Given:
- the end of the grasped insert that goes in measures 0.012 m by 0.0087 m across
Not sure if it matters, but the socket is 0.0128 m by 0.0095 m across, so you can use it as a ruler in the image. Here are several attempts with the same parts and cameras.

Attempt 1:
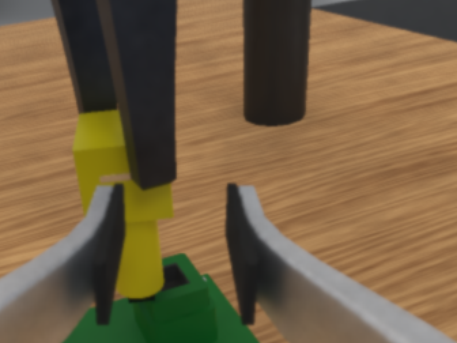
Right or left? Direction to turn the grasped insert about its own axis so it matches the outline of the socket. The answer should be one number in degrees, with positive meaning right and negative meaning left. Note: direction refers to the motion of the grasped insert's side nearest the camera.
15

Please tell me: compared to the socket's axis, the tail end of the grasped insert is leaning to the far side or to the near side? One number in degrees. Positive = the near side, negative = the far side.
-1

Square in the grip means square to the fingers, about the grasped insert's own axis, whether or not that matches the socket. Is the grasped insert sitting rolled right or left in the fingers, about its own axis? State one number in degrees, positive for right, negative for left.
-20

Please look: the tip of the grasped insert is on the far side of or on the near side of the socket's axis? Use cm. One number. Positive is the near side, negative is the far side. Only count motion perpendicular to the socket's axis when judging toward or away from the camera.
0.7

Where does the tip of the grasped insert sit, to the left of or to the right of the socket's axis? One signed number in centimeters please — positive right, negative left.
-1.0

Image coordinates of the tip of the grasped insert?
[141, 291]

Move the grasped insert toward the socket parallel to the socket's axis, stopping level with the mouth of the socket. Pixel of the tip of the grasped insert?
[141, 292]

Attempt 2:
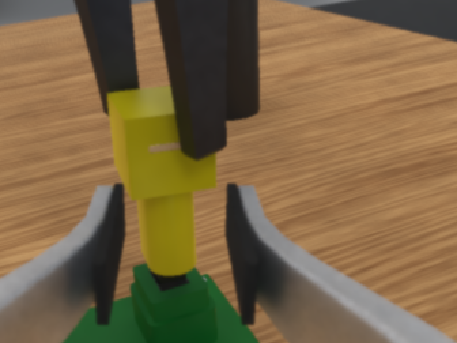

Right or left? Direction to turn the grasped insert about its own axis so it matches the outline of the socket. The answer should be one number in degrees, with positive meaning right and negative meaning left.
5

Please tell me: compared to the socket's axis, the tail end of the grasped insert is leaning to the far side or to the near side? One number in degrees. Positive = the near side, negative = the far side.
-3

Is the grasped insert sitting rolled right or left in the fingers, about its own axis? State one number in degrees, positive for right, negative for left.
-20

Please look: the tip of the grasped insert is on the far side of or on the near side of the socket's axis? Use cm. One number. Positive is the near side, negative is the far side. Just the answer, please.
0.6

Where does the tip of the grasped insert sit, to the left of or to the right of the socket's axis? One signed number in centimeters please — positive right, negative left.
0.0

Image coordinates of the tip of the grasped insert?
[169, 272]

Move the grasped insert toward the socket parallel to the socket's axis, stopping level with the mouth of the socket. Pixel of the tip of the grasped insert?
[170, 286]

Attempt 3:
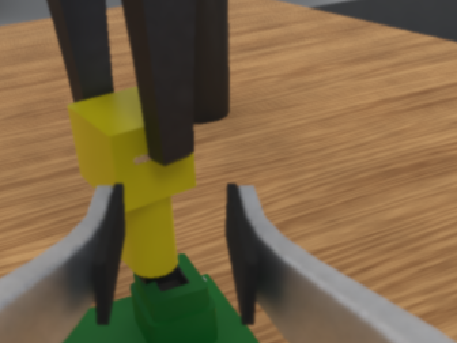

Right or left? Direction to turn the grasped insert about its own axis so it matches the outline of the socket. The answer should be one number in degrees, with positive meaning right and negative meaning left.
-10

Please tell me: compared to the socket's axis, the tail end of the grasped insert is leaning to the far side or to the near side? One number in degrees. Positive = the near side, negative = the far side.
2

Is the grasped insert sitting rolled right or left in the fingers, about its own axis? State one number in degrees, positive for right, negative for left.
-7

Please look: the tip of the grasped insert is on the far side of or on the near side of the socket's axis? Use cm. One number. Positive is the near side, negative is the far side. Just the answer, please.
0.2

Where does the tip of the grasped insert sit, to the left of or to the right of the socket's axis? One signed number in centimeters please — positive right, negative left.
-0.7

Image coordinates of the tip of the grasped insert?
[148, 272]

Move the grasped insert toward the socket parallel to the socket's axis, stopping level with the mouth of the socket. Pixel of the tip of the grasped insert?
[150, 283]

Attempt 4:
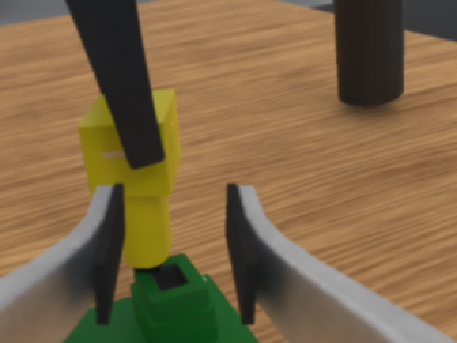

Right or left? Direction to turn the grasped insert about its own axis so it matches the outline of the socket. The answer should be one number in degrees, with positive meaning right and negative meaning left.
27

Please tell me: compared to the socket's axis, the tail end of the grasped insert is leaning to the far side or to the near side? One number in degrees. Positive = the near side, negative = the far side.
0

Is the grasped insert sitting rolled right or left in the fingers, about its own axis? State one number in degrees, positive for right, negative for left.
-20

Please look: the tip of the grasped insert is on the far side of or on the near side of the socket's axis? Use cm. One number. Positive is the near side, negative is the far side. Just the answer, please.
-0.8

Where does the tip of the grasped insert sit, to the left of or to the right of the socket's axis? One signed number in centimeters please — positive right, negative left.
-0.6

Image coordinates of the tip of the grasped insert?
[150, 263]

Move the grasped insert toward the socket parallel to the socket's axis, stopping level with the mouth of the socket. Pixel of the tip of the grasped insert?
[151, 265]

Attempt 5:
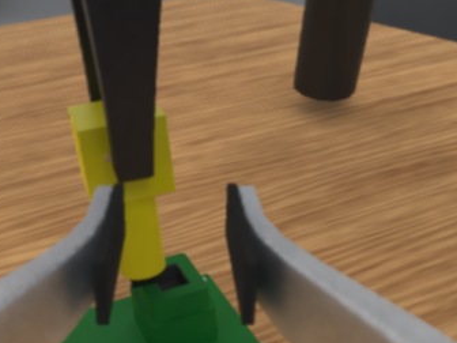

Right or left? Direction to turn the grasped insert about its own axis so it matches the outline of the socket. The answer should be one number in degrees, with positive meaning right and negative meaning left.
5

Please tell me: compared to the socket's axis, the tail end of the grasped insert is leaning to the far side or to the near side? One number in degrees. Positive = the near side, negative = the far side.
-4

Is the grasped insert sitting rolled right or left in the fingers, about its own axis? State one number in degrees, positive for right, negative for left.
0

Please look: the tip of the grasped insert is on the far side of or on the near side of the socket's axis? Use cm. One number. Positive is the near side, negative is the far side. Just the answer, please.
0.1

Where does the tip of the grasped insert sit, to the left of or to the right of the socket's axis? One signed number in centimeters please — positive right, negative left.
-0.9

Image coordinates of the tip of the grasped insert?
[142, 277]

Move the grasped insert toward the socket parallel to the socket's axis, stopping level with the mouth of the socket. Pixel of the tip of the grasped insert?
[142, 282]

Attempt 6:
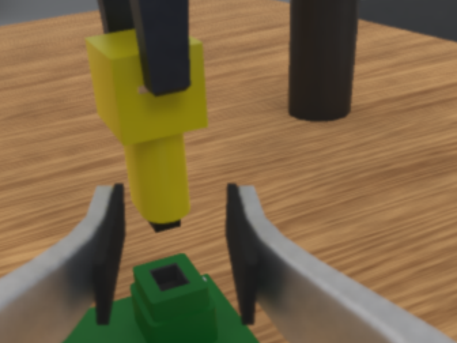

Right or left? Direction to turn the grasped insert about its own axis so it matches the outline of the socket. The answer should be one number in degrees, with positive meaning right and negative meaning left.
0

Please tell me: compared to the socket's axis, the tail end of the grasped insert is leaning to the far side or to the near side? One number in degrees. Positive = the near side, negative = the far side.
0

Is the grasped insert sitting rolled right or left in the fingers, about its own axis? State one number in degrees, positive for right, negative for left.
0

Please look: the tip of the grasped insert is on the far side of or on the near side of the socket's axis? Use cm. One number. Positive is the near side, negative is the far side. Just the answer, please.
0.0

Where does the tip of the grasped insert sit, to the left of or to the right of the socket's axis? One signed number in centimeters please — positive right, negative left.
0.0

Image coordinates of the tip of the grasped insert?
[162, 222]

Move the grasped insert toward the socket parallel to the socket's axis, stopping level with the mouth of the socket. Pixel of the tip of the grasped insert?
[169, 276]

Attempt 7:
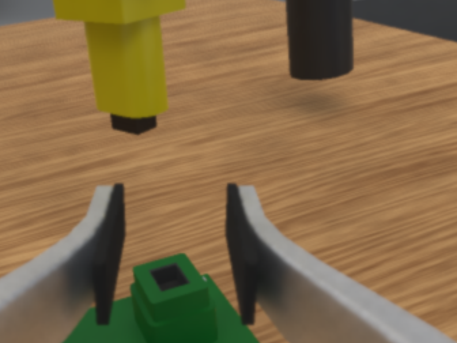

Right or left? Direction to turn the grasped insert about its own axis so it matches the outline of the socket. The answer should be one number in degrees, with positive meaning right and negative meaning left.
-28

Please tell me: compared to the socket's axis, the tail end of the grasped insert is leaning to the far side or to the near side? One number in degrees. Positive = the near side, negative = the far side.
-2

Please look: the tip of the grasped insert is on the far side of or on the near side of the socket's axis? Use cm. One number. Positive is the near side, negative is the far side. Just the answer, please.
-1.4

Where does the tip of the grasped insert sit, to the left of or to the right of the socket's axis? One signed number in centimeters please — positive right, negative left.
-0.5

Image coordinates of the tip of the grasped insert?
[134, 128]

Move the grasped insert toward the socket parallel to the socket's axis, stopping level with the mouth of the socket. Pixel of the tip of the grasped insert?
[152, 255]

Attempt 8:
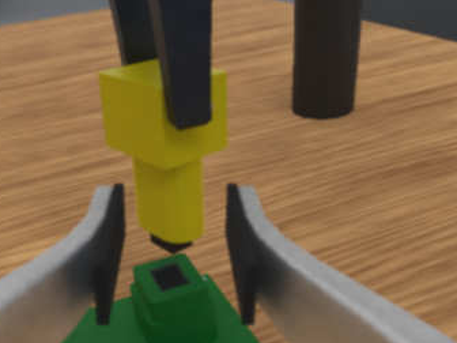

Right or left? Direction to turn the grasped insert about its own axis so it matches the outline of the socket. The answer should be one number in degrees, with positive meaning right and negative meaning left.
-20

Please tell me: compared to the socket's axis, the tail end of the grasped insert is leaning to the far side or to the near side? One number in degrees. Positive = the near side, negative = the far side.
-3

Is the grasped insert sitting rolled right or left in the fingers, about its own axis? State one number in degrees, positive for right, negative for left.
20

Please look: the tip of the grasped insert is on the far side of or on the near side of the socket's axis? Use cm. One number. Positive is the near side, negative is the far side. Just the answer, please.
-0.3

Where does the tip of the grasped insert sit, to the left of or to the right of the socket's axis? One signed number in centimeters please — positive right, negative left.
0.2

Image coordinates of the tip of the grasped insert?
[171, 244]

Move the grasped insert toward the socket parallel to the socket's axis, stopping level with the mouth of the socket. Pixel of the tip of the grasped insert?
[174, 271]
